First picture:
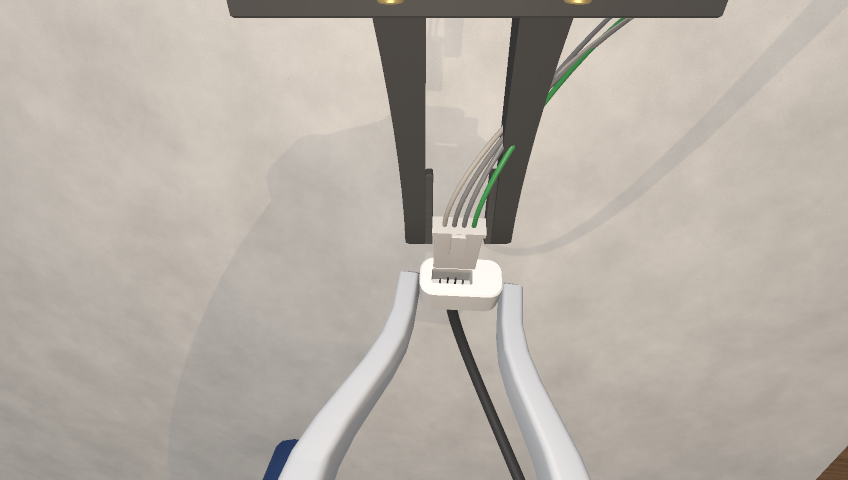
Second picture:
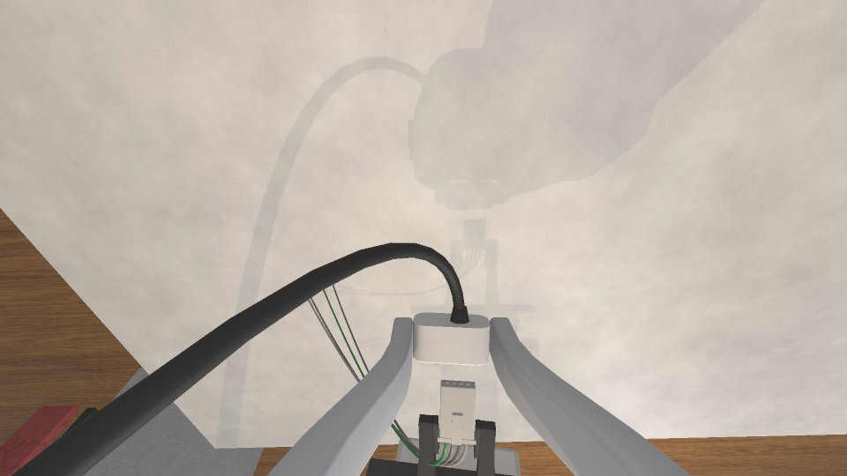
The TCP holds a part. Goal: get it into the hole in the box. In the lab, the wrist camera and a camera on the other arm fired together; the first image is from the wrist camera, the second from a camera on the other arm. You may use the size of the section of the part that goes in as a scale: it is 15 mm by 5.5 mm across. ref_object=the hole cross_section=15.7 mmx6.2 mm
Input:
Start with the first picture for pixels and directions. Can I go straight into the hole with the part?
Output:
Yes. It's lined up and straight, so guide it straight in.
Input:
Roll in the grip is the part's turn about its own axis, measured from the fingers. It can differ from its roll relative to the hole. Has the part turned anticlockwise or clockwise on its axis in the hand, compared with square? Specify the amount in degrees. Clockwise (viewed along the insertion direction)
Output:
clockwise, 3 degrees
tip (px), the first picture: (454, 261)
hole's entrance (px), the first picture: (452, 276)
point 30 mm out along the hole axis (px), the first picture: (457, 238)
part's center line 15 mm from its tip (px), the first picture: (456, 242)
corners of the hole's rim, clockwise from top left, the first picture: (432, 268), (472, 269), (472, 284), (431, 282)
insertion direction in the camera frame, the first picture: [0.00, 0.48, 0.88]
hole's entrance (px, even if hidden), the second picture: (458, 356)
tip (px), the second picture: (457, 383)
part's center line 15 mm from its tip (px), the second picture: (457, 415)
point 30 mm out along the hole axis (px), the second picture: (456, 420)
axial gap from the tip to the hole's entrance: 13 mm
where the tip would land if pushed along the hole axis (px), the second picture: (458, 356)
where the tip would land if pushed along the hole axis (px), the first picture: (452, 276)
